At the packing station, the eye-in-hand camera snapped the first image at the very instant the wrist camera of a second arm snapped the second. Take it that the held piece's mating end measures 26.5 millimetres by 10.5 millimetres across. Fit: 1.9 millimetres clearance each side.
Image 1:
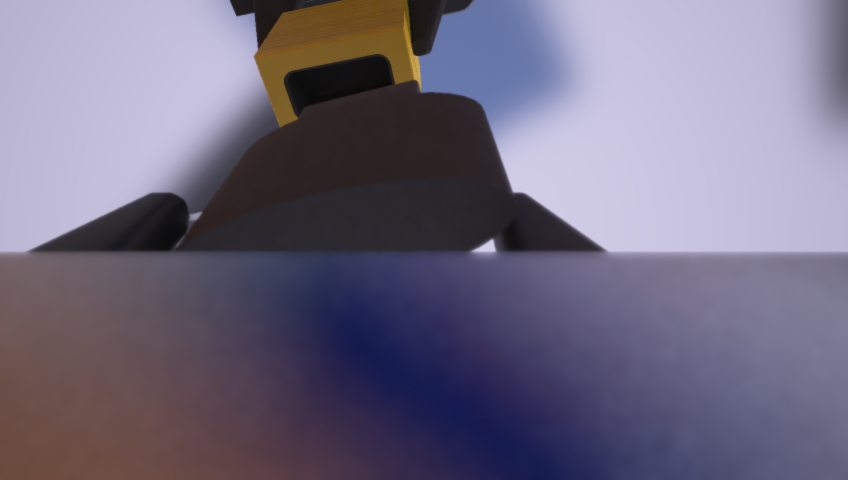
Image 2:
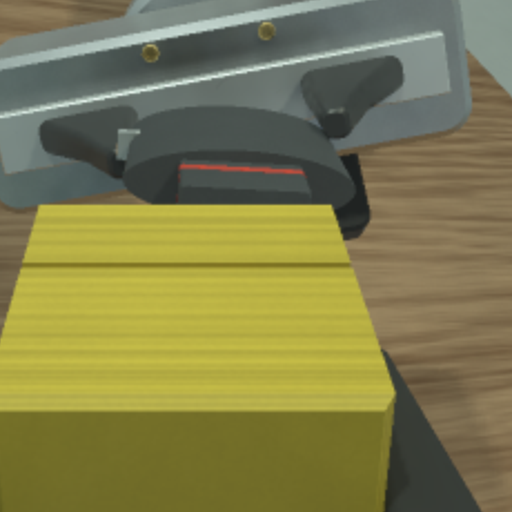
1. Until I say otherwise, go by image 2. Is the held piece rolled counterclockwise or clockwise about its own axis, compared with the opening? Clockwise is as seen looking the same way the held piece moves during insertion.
counterclockwise

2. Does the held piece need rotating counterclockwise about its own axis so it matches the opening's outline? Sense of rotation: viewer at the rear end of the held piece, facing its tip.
no

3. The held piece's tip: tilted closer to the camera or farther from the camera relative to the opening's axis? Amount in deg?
closer, 6°

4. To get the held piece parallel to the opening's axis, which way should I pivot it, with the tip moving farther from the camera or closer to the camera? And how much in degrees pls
farther, 6°

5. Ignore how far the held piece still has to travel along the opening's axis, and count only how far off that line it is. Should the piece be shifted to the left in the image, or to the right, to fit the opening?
It should be shifted to the left.

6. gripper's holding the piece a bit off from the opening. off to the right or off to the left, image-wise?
to the right

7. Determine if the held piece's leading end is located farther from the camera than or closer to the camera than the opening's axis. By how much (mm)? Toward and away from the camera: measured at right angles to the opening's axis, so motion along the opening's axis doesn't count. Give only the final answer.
farther, 9.5 mm

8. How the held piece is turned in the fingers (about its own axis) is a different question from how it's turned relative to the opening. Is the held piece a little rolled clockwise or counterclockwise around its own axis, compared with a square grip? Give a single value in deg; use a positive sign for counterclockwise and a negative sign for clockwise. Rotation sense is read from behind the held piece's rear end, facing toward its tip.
14
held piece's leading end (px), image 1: [366, 114]
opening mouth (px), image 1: [341, 88]
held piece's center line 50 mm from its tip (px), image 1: [340, 219]
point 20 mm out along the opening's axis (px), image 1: [334, 117]
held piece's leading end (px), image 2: [244, 212]
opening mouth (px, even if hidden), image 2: [184, 284]
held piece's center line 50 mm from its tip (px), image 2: [231, 144]
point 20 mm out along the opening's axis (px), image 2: [183, 225]
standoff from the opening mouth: 41.8 mm
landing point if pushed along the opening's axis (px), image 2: [261, 329]
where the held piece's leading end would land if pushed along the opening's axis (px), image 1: [374, 53]
